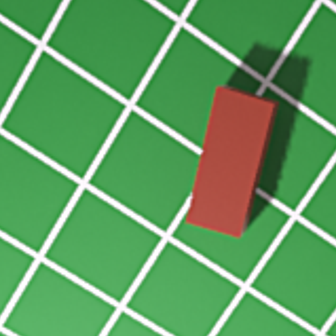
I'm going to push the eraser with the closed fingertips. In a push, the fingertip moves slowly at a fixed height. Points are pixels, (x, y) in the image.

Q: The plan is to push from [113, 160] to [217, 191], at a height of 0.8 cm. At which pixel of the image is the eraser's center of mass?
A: [232, 162]

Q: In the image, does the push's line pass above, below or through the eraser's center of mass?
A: Below it

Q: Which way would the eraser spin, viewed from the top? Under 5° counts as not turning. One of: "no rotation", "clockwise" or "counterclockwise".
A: counterclockwise
